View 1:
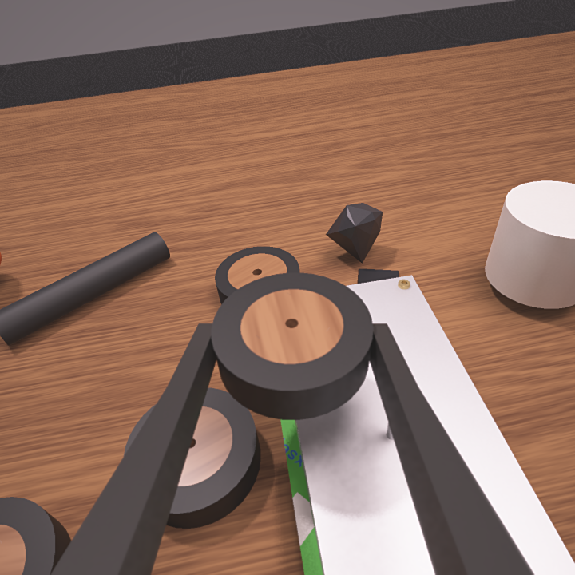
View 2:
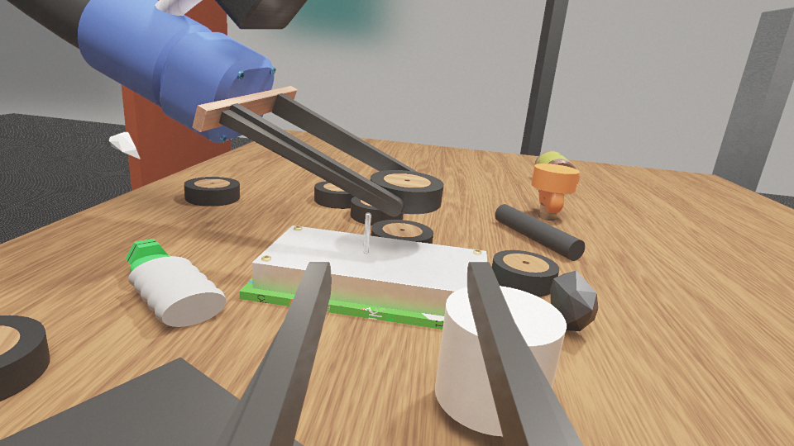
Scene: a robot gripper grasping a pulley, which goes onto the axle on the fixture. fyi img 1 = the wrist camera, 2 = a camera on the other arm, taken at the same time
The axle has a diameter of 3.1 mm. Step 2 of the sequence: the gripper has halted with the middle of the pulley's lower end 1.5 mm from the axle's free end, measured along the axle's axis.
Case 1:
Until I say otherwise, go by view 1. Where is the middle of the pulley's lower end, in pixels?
[293, 355]
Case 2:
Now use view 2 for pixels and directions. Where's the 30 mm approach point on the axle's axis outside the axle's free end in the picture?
[372, 159]
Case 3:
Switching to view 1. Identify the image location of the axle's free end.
[398, 391]
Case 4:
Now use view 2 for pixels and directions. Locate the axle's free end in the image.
[368, 213]
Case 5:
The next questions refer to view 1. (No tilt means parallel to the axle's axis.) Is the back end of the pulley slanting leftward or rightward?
It slants rightward.
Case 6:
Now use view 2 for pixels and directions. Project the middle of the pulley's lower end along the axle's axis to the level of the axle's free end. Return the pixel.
[404, 204]
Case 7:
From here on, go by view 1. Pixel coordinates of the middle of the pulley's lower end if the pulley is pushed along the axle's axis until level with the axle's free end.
[294, 358]
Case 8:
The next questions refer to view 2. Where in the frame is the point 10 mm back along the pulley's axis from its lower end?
[406, 185]
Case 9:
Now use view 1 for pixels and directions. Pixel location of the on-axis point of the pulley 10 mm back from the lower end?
[292, 331]
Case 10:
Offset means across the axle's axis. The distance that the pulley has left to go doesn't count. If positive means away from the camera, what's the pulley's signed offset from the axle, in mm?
+9.5 mm
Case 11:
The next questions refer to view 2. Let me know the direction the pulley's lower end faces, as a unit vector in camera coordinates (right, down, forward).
[-0.10, 0.93, 0.36]
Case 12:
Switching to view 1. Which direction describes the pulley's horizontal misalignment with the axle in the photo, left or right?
Left
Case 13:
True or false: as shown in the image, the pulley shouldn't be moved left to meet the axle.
True
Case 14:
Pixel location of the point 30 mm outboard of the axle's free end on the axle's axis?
[412, 313]
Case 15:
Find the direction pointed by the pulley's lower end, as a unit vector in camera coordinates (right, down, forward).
[0.04, 0.75, 0.66]
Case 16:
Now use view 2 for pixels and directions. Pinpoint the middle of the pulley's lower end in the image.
[404, 201]
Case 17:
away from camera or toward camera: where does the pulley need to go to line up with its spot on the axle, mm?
toward camera, 23.2 mm
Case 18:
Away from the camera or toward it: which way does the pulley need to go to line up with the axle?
toward
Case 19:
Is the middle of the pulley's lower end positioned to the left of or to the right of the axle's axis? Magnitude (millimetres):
Right, 20.1 mm
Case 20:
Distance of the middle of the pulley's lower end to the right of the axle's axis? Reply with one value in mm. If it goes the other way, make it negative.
+20.1
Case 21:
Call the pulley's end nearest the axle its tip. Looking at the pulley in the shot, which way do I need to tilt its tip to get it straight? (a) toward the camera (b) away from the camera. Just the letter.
a
